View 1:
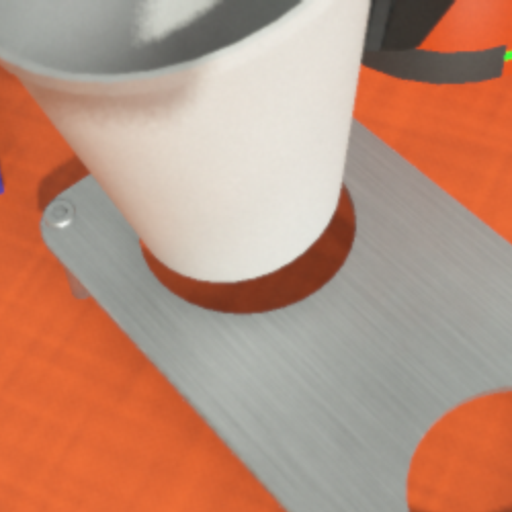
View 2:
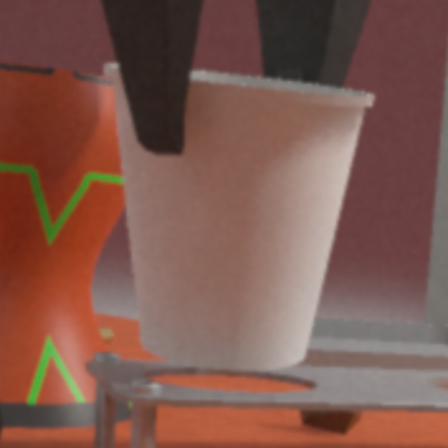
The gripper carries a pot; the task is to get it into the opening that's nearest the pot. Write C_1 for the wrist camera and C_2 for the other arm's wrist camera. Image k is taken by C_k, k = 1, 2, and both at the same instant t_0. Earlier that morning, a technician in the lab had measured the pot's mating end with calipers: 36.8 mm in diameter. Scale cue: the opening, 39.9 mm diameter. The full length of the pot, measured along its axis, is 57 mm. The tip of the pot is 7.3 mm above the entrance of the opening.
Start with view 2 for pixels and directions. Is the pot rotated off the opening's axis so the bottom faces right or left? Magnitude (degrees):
Left, 0.9°

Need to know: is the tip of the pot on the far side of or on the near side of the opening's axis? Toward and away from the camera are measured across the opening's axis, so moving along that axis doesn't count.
Near side

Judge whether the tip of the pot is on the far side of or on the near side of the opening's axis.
Near side

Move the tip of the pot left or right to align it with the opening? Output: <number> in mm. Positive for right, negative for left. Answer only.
2.0

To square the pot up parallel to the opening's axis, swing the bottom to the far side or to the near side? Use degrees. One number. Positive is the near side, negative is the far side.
9.2

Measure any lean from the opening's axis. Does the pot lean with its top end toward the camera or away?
toward
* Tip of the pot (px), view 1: [234, 190]
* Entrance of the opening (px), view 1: [245, 222]
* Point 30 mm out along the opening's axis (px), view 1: [244, 92]
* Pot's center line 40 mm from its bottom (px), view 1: [188, 7]
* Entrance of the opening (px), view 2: [230, 379]
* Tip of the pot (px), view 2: [223, 347]
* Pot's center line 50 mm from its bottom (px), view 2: [238, 115]
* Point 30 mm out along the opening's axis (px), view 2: [237, 245]
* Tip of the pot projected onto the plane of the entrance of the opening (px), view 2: [222, 379]
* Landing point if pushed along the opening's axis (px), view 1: [235, 217]
